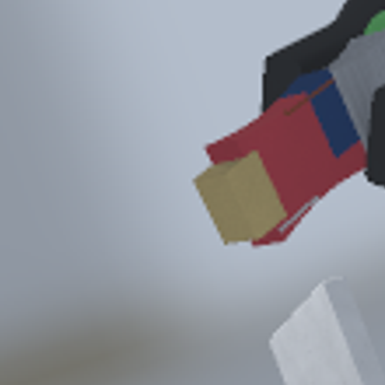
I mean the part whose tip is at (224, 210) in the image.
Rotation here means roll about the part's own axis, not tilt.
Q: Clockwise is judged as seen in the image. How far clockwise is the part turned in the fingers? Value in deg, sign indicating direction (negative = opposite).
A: -28

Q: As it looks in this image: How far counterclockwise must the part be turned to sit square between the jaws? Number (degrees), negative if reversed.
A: -28

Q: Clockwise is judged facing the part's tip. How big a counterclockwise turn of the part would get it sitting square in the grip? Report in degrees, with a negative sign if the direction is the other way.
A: -28

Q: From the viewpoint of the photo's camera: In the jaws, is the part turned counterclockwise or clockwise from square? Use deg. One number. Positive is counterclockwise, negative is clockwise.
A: +28
